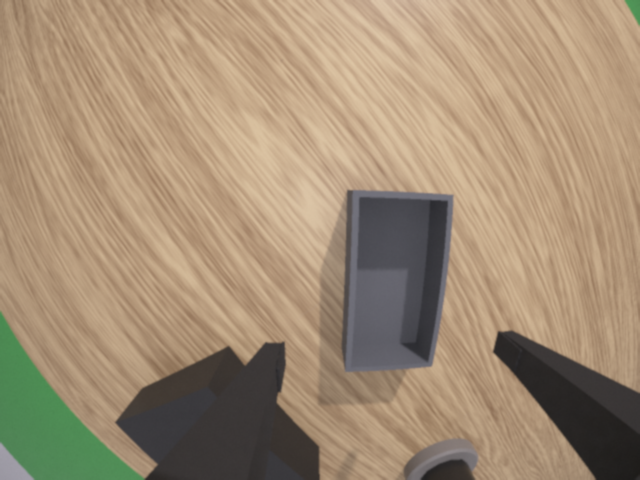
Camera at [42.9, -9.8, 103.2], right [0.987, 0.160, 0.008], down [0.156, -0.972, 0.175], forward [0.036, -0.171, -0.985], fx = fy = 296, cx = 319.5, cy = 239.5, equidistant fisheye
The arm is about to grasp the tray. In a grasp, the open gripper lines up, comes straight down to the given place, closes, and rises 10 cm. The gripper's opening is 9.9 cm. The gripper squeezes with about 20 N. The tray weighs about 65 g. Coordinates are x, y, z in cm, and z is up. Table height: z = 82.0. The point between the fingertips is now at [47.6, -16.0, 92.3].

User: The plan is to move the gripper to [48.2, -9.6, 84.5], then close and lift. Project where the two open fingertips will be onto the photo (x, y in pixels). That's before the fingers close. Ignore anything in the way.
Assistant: [322, 197] and [465, 202]

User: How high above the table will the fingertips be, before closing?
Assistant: 2.5 cm

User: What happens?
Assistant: It's held firmly, and lifts cleanly.

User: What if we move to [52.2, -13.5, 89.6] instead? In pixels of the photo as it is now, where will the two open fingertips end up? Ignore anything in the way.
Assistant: [390, 292] and [539, 285]

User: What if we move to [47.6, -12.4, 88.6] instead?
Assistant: [301, 252] and [478, 252]
